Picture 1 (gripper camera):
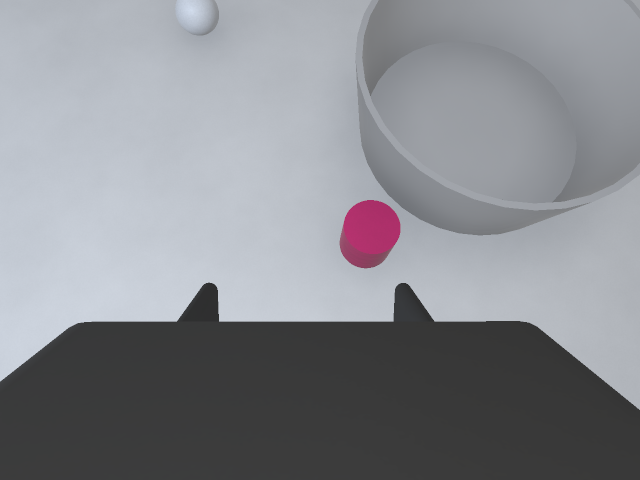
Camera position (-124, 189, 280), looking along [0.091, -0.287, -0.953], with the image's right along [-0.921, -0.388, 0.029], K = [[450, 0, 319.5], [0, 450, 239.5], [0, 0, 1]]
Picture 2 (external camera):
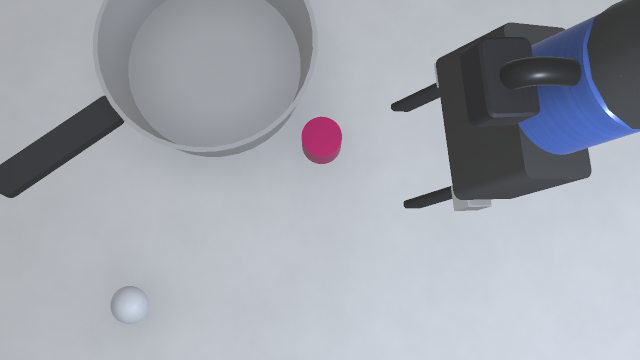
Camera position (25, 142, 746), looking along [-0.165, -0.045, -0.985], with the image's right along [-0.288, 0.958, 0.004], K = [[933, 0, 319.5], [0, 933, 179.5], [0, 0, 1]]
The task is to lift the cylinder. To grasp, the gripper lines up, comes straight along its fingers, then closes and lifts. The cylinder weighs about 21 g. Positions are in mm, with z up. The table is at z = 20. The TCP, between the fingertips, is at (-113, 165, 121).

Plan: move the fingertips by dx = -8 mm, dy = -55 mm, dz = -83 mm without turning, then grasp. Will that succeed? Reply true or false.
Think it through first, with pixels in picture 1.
Open fingertips: (303, 244) and (413, 244)
Their height above the table: 19 mm
Way in: clear.
The fingers overlap it by 15 mm from their tips.
Width at the pads: 30 mm
Once gripped, the pads press on it about 10° from head-on.
Weight: about 21 g
Center of mass: (368, 235)
The pads can hold that.
Answer: true

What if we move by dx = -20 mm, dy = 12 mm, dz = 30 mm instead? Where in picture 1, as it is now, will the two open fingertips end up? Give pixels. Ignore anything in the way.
(244, 353) and (465, 353)

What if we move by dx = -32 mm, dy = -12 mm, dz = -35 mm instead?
(314, 321) and (458, 320)

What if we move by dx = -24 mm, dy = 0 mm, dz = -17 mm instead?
(284, 336) and (445, 336)

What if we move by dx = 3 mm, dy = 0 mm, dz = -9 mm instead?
(216, 305) and (382, 305)

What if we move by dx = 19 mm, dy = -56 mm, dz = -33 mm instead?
(250, 189) and (383, 190)

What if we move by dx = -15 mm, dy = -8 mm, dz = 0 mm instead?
(266, 301) and (440, 301)

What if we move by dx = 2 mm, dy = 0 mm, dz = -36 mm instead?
(230, 316) and (374, 316)
